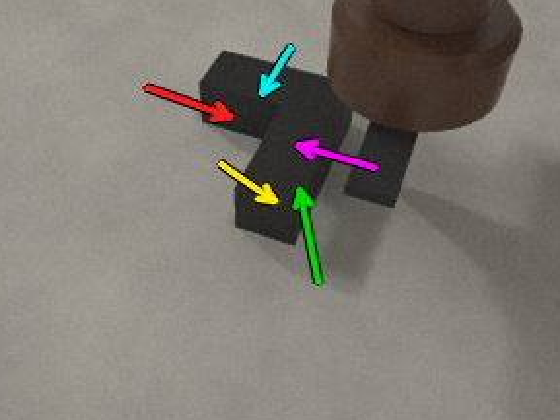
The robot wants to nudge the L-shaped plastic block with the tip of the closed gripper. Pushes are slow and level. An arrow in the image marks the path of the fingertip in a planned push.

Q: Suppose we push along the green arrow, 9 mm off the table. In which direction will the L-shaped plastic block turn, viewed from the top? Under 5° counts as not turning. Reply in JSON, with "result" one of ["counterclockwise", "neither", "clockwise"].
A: {"result": "clockwise"}
